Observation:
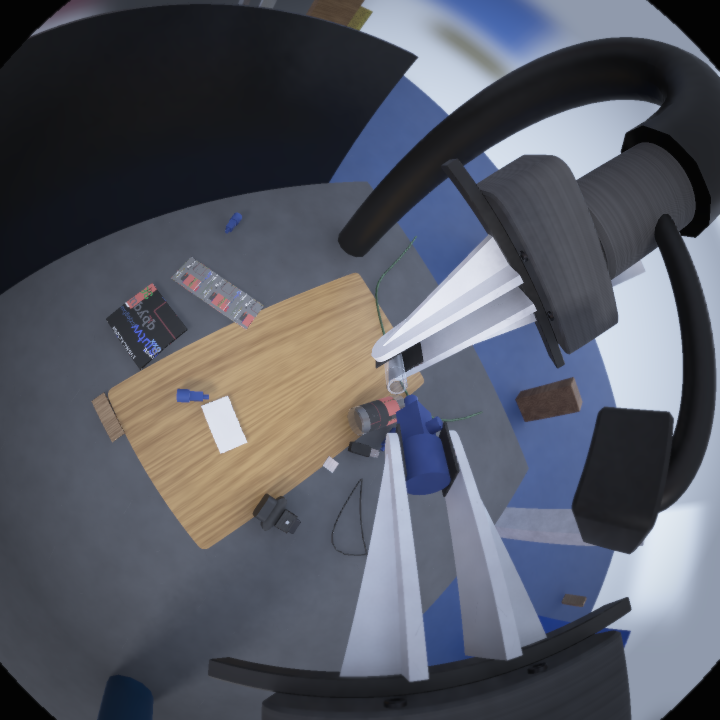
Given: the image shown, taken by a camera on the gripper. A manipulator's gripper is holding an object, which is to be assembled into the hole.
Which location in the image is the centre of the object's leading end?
(410, 399)

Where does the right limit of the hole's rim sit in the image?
(404, 385)

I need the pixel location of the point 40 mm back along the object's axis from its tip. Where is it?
(426, 479)

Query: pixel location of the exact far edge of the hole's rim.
(398, 392)

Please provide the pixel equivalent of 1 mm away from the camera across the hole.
1.6

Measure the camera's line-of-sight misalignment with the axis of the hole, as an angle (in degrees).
39.9°

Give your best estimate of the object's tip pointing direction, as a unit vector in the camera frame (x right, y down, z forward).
[-0.02, -0.62, 0.78]

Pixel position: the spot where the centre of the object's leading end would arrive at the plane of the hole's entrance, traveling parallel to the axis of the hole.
(408, 384)

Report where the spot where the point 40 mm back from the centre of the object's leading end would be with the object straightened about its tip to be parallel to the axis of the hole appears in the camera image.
(423, 476)

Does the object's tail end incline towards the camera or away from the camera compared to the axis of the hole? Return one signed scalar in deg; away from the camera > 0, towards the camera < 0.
3.6

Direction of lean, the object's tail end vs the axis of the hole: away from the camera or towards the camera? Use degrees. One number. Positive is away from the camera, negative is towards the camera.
3.6

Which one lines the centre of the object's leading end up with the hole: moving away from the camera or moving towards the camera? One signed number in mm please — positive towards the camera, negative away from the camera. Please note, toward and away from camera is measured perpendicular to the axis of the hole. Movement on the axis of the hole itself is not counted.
-0.3
